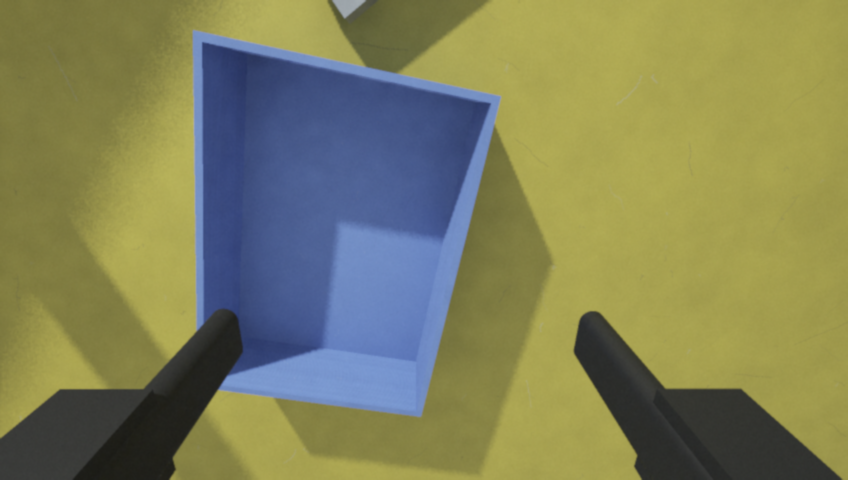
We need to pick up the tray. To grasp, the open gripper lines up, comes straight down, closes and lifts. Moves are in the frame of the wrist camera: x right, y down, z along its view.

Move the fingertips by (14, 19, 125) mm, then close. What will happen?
It slips out as the fingers close.

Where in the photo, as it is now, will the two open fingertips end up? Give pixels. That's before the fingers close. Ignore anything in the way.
(362, 313) and (517, 314)
